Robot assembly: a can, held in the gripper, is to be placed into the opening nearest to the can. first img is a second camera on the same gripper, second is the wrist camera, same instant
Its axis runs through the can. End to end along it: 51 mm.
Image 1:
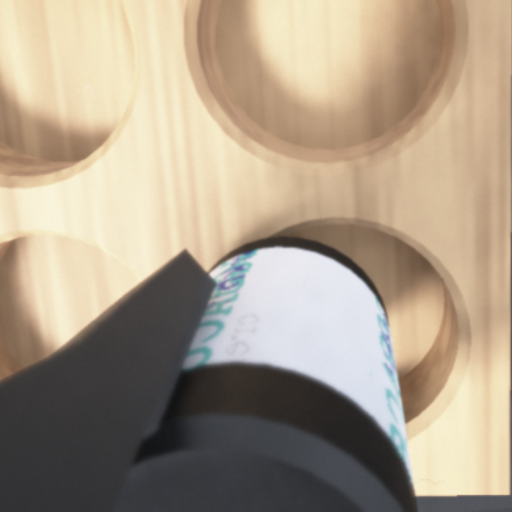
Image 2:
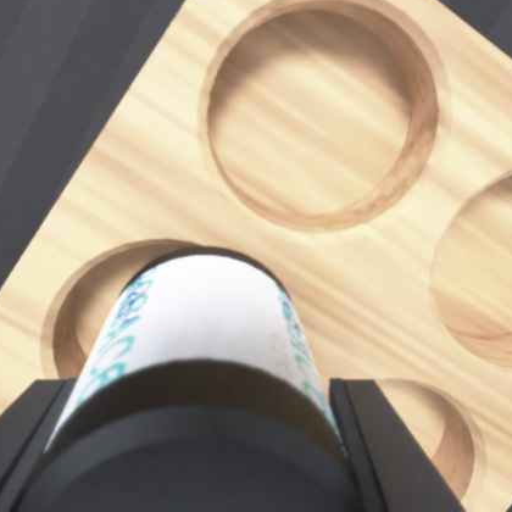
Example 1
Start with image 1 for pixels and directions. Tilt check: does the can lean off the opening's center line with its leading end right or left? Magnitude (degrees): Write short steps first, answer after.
Leading end at [289, 327]
30 mm back along its center line: [264, 443]
If it were straight, that would be at [267, 442]
The difference has a component of 2.9 px left
At about 7.02 px/mm, that's 2.9 / 7.02 = 0.4 mm
Its back end leans asin(0.4 / 30) = 1° that way, so its leading end points right
So: 1 degree right
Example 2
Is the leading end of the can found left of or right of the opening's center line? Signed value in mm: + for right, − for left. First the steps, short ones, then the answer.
Leading end at [289, 327], opening at [340, 341]
Gap along the axis ≈ 1.4 mm
Pushed straight in, it lands at [289, 323]
Its miss has a component of 51.9 px left
Scale that way ≈ 4.86 px/mm
Offset = 51.9 / 4.86 = 10.7 mm
So: -10.7
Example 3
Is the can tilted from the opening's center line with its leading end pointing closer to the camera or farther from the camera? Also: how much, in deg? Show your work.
Leading end at [289, 327]
30 mm back along its center line: [264, 443]
If it were straight, that would be at [267, 442]
The difference has a component of 1.3 px farther from the camera
At about 6.24 px/mm, that's 1.3 / 6.24 = 0.2 mm
Its back end leans asin(0.2 / 30) = 0° that way
So: 0 degrees
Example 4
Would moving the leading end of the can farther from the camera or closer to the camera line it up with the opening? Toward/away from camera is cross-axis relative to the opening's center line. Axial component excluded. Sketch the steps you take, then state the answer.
Image 1: leading end at [289, 327], opening at [340, 341]
Image 2: leading end at [204, 330], opening at [163, 353]
Let g be the gap along the axis, d the offset away from image 1's camera, and s the offset to the right in image 1
s ≈ -10.7 mm
In image 1 it looks -2.5 mm out along the axis: 0.53 g + 0.85 d + 0.08 s = -2.5
In image 2 it looks -5.7 mm out along the axis: 0.56 g - 0.42 d + 0.72 s = -5.7
Solving: g = 1.4 mm, d = -2.8 mm
So: Farther
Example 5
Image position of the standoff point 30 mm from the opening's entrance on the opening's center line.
[340, 460]
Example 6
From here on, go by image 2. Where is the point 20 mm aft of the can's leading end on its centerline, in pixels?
[201, 392]
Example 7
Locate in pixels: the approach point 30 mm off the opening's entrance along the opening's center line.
[139, 467]
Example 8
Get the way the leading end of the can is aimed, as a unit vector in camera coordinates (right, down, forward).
[-0.06, -0.16, 0.98]
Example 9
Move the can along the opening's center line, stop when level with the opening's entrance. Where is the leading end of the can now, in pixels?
[205, 327]
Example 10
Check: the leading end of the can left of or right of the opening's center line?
Right
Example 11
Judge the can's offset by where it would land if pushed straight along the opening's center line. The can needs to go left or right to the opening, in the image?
Left
